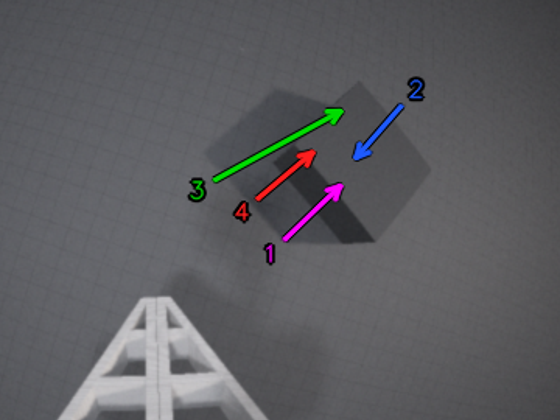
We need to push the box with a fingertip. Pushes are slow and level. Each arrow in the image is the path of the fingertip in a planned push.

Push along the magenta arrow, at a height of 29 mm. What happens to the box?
It slides along with almost no turn.
